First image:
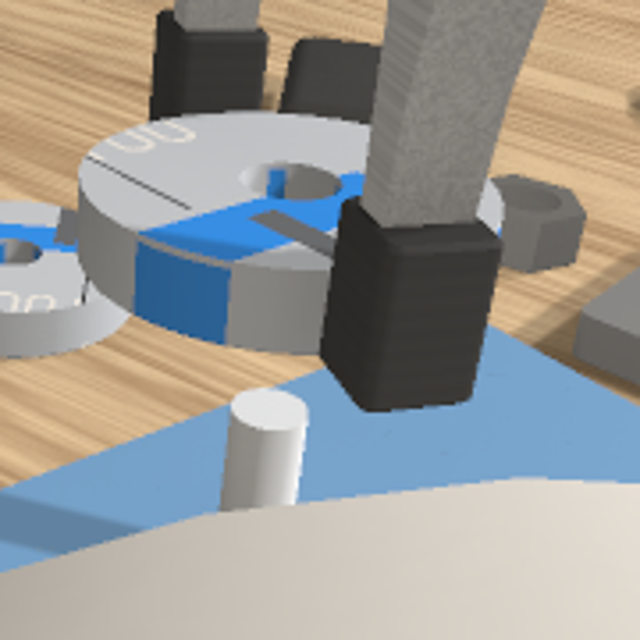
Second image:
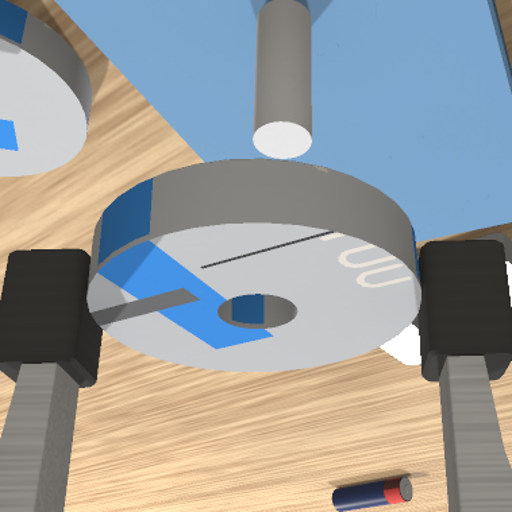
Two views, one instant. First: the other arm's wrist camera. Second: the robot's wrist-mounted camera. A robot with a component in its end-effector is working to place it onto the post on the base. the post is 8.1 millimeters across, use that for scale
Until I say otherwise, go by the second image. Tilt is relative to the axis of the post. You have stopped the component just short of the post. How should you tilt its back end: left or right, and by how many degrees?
Left, 2°
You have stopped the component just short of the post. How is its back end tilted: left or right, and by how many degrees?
Right, 2°
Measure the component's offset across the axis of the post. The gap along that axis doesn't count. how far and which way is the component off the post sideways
2.9 mm left
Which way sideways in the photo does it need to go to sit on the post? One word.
right
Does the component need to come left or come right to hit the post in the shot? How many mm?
Right, 2.9 mm
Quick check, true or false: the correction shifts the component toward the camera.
False
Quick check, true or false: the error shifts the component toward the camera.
True
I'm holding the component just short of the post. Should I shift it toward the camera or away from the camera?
I should shift it away from the camera.
